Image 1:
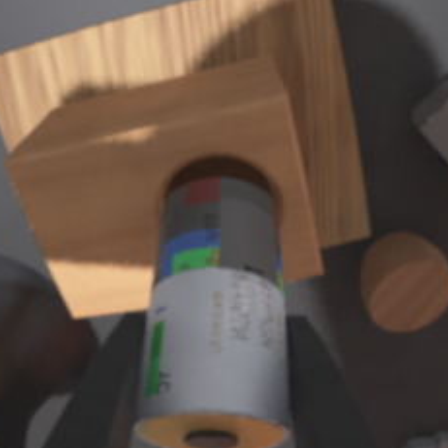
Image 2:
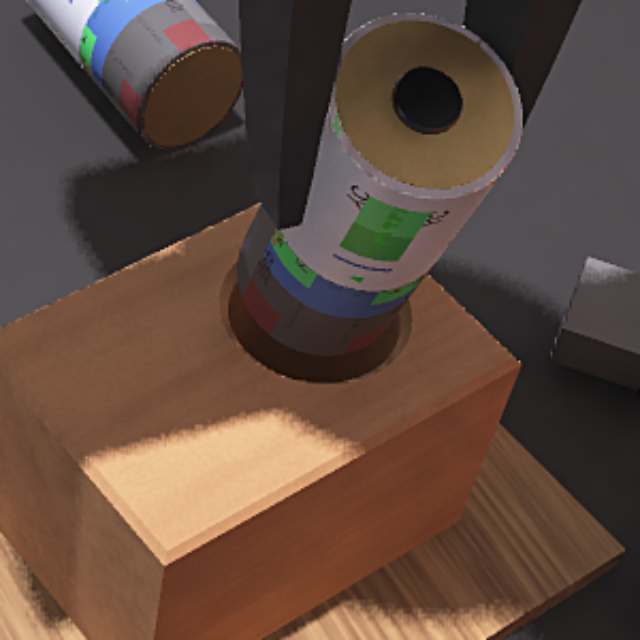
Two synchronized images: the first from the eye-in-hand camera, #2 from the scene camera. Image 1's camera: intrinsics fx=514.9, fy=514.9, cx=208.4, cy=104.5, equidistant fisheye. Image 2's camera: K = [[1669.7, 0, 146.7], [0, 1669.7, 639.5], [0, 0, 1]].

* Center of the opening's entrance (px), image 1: [219, 211]
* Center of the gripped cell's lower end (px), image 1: [220, 217]
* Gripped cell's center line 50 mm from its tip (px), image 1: [211, 437]
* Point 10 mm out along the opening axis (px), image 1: [218, 234]
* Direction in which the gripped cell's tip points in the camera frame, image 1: [0.04, -0.59, 0.81]
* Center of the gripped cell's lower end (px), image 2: [318, 278]
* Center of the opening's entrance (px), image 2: [315, 308]
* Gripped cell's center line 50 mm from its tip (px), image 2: [425, 103]
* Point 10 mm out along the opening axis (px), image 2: [326, 263]
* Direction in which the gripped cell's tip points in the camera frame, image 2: [-0.17, 0.23, 0.96]
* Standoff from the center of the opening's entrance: 5.3 mm
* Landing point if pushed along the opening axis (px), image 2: [313, 302]
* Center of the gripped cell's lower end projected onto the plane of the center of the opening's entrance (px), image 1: [220, 206]
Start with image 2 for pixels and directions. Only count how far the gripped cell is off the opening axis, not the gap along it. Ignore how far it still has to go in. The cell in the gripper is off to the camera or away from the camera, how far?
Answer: Away from the camera, 1.3 mm.
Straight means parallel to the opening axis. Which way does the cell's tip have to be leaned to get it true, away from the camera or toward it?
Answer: Toward
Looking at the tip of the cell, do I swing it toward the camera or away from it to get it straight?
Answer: Toward
